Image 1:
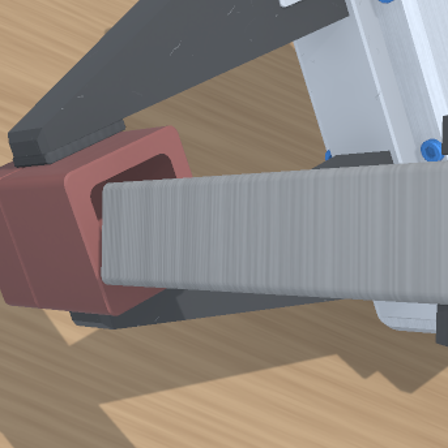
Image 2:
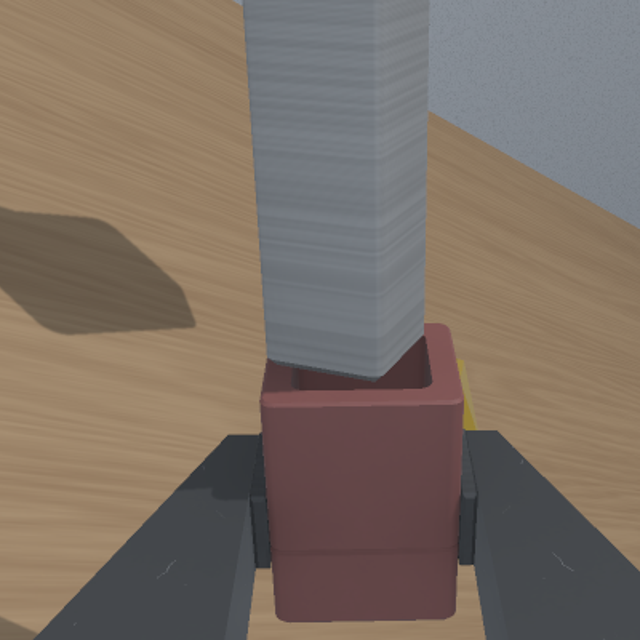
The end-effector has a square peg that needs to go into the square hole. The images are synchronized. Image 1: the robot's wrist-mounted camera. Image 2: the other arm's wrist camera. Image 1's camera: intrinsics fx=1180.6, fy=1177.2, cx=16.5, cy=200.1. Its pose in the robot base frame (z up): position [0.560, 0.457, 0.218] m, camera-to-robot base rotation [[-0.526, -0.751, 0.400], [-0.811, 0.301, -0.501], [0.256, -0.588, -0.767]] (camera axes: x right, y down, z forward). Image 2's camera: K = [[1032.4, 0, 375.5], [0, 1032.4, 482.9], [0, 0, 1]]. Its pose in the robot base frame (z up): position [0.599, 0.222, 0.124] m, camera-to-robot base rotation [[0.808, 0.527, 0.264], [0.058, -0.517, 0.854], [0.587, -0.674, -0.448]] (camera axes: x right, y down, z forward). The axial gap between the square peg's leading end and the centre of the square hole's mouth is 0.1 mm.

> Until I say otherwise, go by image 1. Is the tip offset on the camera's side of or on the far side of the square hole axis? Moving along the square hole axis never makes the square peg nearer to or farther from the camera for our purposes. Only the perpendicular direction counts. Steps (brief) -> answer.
Image 1: tip at [138, 234], square hole at [145, 219]
Image 2: tip at [347, 351], square hole at [361, 360]
Let g be the gap along the axis, d the offset away from image 1's camera, and s the offset downward in image 1
s ≈ 2.5 mm
In image 1 it looks -1.1 mm out along the axis: 0.61 g + 0.79 d - 0.01 s = -1.1
In image 2 it looks 1.1 mm out along the axis: 0.91 g - 0.38 d + 0.16 s = 1.1
Solving: g = 0.2 mm, d = -1.5 mm
Answer: Camera's side
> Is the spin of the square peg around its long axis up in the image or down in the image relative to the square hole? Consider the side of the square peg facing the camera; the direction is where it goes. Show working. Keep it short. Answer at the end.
Across its tip, its midline runs from [138, 277] to [139, 191]
Matched to the square hole, that would run from [152, 273] to [125, 195]
So it's rolled about 24° up in the image
Answer: Up
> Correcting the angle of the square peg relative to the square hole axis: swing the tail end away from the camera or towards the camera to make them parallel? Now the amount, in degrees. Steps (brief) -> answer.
If it were straight, the square peg would be seen about 37° from end-on
It's seen about 37° from end-on
Its tail end leans 37 - 37 = 0°
Answer: 0 deg
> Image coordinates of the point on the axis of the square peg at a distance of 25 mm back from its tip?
[243, 234]
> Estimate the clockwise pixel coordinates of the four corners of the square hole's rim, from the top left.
[86, 189], [167, 149], [199, 247], [122, 290]
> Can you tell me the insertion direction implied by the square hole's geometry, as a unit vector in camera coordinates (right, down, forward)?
[-0.52, 0.03, 0.85]
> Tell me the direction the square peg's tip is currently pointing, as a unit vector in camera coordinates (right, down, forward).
[-0.52, 0.03, 0.85]
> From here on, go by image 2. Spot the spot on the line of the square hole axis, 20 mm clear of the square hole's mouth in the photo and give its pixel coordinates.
[358, 206]
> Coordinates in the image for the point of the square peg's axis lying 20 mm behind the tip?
[343, 199]
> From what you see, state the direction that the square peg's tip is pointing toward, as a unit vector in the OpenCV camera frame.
[0.01, 0.86, 0.52]
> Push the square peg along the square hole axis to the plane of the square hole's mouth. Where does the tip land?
[347, 353]
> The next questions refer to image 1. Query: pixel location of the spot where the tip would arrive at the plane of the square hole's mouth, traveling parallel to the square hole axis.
[138, 234]
